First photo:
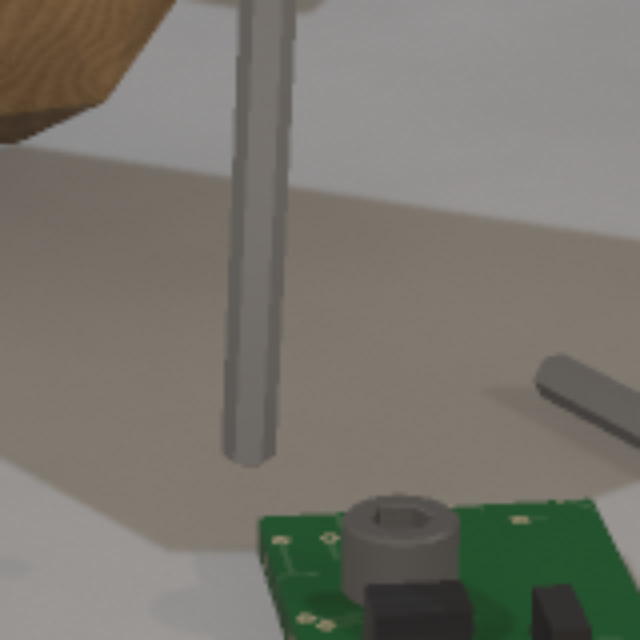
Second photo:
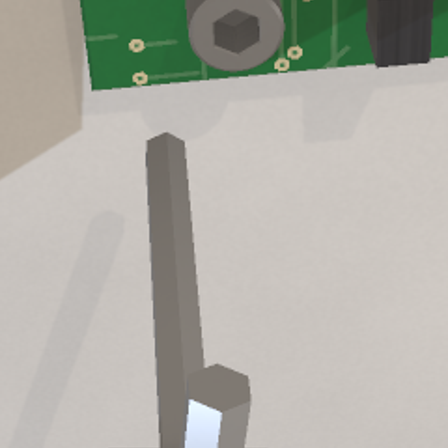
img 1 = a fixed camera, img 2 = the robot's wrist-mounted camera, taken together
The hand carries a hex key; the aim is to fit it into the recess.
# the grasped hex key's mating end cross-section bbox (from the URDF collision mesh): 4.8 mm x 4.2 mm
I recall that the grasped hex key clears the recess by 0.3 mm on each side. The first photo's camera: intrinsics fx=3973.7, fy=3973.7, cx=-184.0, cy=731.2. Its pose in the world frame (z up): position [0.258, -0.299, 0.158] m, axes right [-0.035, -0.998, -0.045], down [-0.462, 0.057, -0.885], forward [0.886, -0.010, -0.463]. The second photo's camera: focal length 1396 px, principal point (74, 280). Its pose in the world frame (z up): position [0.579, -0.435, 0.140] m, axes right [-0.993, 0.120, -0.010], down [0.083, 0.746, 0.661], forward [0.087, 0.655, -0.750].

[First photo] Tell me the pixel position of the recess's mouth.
(401, 516)
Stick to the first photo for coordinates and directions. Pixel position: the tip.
(248, 457)
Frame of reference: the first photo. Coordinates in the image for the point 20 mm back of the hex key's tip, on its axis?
(257, 245)
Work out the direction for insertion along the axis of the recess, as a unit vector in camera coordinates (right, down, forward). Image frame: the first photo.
[0.05, 0.88, 0.46]
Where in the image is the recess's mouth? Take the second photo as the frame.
(236, 33)
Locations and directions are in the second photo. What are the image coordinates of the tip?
(164, 148)
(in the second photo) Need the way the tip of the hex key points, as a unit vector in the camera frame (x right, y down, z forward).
[0.01, -0.63, 0.77]
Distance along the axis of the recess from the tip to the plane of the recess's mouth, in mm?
2.7 mm
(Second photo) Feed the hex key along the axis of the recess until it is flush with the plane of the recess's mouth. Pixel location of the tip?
(164, 134)
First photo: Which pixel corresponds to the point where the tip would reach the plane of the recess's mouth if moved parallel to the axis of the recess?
(248, 484)
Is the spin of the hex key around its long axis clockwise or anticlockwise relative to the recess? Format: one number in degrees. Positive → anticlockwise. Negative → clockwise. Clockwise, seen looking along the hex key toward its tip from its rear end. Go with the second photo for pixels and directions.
-8
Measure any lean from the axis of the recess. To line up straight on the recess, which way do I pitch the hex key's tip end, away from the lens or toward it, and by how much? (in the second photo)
Toward the lens, 2°
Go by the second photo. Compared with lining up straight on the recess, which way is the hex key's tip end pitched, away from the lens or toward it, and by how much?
Away from the lens, 2°
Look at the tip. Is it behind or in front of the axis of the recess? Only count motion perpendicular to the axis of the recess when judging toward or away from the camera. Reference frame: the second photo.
behind
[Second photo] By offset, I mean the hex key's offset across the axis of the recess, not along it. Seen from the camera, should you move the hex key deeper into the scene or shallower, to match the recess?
Shallower
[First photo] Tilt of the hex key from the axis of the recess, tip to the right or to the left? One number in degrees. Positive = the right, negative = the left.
-2
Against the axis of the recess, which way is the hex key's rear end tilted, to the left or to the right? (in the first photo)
right
